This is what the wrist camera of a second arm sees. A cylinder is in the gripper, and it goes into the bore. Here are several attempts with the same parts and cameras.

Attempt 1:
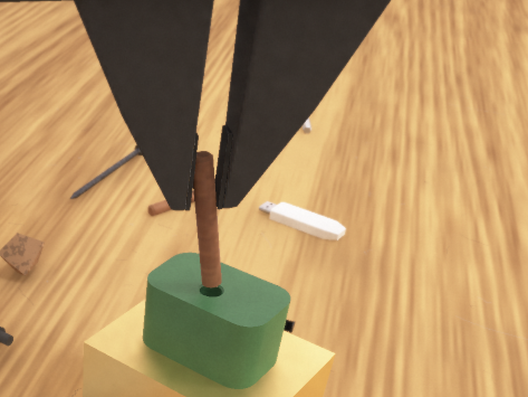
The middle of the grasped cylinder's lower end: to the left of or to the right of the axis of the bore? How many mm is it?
0.0 mm

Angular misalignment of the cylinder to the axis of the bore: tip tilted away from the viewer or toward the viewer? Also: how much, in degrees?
away, 3.2°

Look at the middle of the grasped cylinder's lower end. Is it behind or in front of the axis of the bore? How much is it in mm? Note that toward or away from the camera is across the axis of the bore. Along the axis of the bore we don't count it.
in front, 0.1 mm

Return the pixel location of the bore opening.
[211, 289]

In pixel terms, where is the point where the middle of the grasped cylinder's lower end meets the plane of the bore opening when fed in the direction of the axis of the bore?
[211, 289]

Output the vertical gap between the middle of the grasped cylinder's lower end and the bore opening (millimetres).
1.9 mm

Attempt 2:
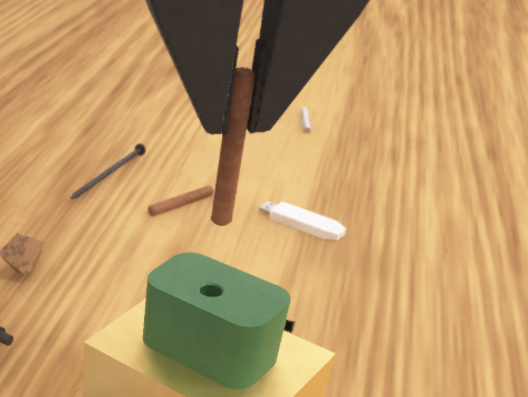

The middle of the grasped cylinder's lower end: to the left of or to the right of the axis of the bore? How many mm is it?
0.0 mm

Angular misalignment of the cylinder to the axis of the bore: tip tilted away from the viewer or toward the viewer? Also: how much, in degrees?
0.0°

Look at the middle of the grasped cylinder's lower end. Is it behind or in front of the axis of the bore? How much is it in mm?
0.0 mm

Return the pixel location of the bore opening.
[211, 289]

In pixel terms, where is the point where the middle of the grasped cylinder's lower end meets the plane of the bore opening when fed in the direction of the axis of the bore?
[211, 289]

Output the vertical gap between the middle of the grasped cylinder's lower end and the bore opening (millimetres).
21.4 mm

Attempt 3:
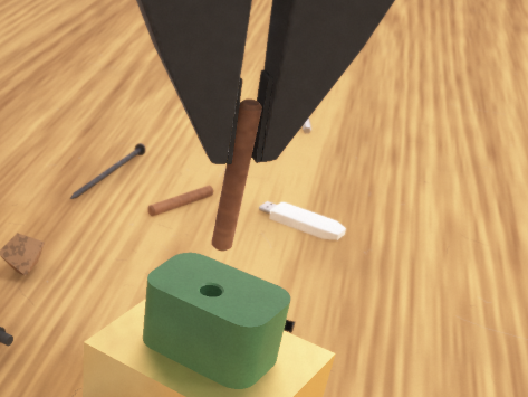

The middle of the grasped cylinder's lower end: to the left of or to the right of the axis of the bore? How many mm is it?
right, 1.0 mm

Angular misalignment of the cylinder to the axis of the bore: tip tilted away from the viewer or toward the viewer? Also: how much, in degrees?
away, 2.2°

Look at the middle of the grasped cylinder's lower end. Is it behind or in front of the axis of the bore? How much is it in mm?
in front, 3.2 mm

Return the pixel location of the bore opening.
[211, 289]

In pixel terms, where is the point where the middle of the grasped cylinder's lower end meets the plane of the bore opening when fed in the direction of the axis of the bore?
[213, 296]

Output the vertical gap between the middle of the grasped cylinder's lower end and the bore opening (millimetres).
15.9 mm

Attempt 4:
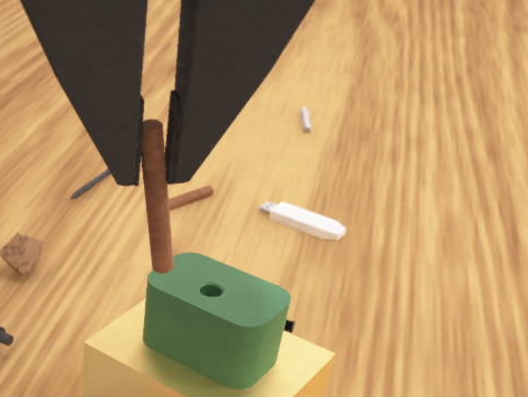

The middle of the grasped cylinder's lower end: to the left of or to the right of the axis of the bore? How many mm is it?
left, 13.5 mm

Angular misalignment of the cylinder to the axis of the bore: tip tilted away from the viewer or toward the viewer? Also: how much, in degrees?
away, 2.0°

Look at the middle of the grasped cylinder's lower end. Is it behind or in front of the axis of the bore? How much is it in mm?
in front, 15.4 mm

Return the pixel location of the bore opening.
[211, 289]

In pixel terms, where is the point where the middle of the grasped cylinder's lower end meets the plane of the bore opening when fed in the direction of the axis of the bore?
[158, 315]

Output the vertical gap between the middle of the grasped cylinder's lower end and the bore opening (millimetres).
14.6 mm

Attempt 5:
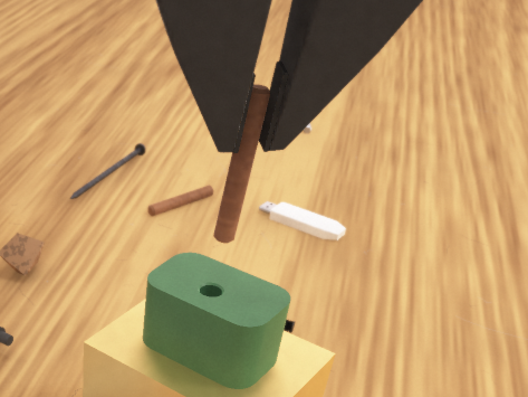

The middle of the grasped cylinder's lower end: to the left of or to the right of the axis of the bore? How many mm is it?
right, 1.3 mm

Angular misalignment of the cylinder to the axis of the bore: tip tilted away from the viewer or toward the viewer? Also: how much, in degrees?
toward, 4.7°

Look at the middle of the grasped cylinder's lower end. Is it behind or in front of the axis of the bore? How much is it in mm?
in front, 3.5 mm

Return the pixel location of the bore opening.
[211, 289]

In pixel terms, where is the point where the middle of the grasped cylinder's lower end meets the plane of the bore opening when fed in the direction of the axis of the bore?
[214, 296]

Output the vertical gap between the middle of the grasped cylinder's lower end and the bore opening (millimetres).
18.3 mm

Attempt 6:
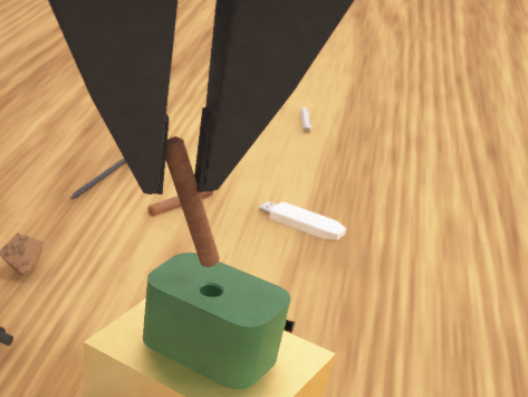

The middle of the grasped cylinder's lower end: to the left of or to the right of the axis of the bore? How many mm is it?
left, 1.2 mm

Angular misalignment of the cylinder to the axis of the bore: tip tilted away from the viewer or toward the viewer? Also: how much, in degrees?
away, 8.4°

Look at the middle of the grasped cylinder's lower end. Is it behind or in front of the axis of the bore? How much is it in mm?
behind, 3.7 mm

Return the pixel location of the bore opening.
[211, 289]

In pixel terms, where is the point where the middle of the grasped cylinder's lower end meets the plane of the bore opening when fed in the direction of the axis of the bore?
[207, 282]

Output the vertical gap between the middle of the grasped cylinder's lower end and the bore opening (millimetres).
6.6 mm

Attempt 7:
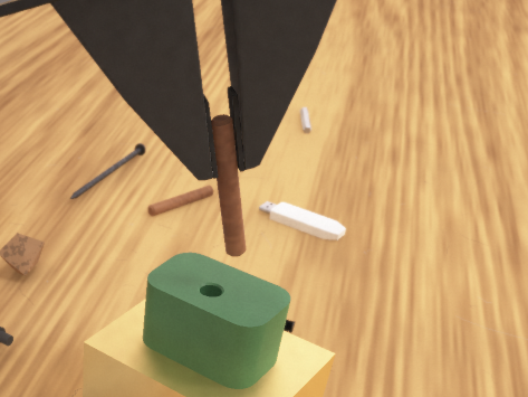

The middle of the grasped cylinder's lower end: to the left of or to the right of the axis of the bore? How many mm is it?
right, 5.3 mm

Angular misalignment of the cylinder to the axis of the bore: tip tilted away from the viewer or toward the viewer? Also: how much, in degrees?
away, 3.9°

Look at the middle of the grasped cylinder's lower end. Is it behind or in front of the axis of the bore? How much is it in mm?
behind, 4.3 mm

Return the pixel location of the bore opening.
[211, 289]

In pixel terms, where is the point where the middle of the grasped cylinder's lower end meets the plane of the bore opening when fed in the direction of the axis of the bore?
[231, 284]

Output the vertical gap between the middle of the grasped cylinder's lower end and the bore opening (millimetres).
10.4 mm

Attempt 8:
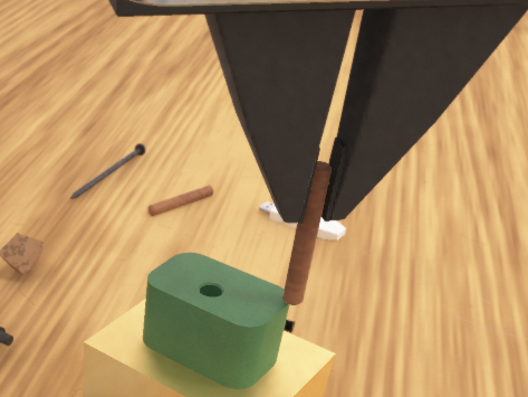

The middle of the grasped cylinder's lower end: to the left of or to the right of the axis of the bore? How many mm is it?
right, 22.7 mm

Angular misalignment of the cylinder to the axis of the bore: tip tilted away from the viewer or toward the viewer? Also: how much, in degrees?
toward, 3.1°

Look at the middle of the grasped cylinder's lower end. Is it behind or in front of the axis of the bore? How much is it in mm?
0.0 mm

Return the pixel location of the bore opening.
[211, 289]

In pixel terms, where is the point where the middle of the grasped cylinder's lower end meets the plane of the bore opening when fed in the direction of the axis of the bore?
[292, 302]

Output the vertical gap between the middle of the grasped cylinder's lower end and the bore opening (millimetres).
0.3 mm
